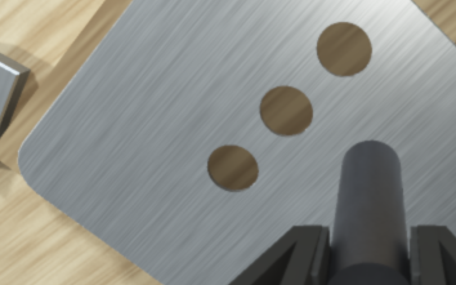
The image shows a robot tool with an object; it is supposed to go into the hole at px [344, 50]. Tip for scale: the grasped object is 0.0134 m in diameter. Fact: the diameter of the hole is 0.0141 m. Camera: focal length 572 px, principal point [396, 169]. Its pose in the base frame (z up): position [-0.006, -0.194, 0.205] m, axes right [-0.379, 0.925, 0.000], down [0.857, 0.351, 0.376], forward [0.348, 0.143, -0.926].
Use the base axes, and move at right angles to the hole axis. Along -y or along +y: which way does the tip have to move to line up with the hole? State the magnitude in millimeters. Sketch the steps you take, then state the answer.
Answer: Move right ≈ -7.5 mm, along [-0.38, 0.93, 0.00]
Move toward the bottom of the picture ≈ -21.8 mm, along [0.93, 0.38, 0.00]
y: -7.5 × 0.93 + -21.8 × 0.38 = -15.3 mm
Answer: 15.3 mm -y
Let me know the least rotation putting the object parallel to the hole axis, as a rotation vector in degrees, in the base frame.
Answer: [3, -2, 0]
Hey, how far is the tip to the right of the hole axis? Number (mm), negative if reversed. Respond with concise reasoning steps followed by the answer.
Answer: Tip at [371, 167], hole at [344, 50]
Gap along the axis ≈ 25.1 mm
Pushed straight in, it lands at [375, 132]
Its miss has a component of 28.8 px right
Scale that way ≈ 3.85 px/mm
Offset = 28.8 / 3.85 = 7.5 mm
Answer: 7.5
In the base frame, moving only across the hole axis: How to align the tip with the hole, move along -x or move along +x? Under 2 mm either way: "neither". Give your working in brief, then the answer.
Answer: Move right ≈ -7.5 mm, along [-0.38, 0.93, 0.00]
Move toward the bottom of the picture ≈ -21.8 mm, along [0.93, 0.38, 0.00]
x: -7.5 × -0.38 + -21.8 × 0.93 = -17.4 mm
Answer: -x
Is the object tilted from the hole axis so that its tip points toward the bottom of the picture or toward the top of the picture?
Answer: Up
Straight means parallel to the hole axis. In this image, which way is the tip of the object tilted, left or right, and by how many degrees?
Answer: Left, 2 degrees
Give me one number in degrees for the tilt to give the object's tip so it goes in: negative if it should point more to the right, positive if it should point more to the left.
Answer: -2°
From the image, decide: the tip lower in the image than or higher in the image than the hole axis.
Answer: Lower
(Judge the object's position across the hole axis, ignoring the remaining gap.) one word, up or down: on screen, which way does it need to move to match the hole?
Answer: up
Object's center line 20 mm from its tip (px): [370, 210]
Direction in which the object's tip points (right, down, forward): [-0.03, -0.42, 0.91]
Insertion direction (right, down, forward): [0.00, -0.38, 0.93]
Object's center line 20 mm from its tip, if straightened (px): [367, 206]
